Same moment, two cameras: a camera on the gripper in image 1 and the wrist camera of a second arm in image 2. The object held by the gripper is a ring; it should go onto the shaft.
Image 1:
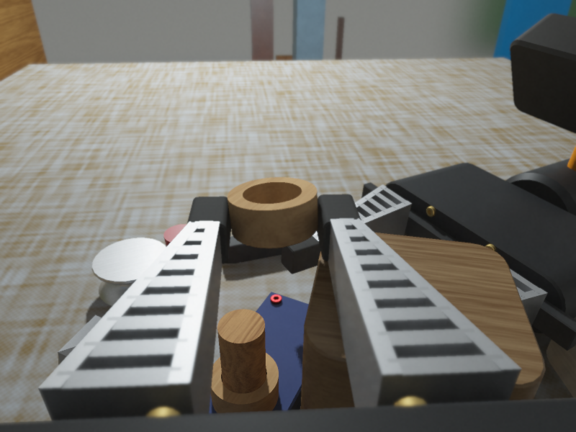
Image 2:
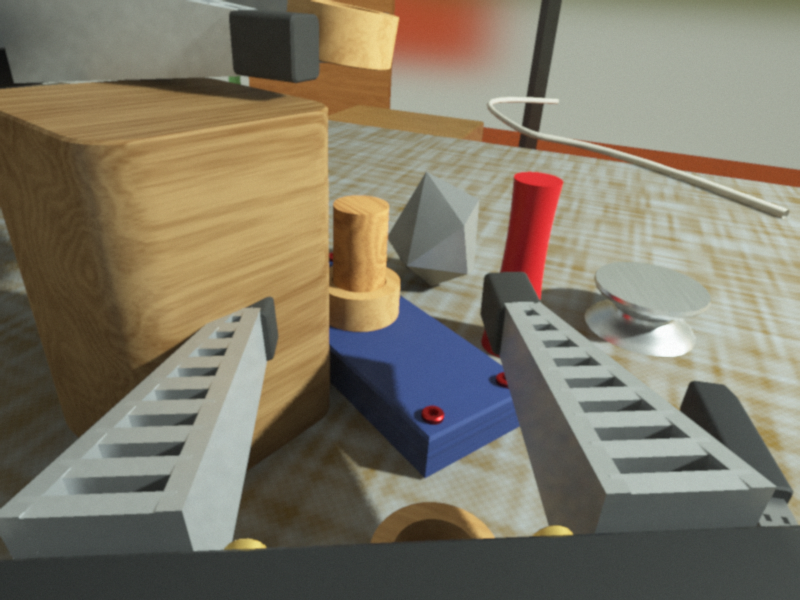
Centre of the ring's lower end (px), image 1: (275, 228)
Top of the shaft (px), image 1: (241, 325)
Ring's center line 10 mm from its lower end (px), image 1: (272, 195)
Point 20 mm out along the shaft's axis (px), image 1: (238, 278)
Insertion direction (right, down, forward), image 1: [-0.01, 0.86, 0.51]
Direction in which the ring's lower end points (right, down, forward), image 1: [0.06, 0.91, 0.41]
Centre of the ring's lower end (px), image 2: (337, 58)
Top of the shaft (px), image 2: (361, 204)
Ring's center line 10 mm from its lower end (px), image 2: (343, 10)
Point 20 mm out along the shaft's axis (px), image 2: (362, 132)
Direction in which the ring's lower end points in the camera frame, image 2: [-0.19, 0.86, 0.47]
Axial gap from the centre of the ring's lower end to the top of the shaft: 38.7 mm
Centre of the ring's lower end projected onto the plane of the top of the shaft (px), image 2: (337, 215)
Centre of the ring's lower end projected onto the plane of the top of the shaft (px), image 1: (275, 326)
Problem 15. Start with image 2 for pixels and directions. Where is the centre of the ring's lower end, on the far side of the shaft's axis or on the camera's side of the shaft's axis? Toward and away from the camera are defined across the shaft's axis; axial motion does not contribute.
Camera's side
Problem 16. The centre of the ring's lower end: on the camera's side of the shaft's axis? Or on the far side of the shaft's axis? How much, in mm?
9.4 mm to the camera's side
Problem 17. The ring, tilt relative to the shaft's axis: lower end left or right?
Left
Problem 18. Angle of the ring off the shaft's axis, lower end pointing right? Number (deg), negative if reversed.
-7.8
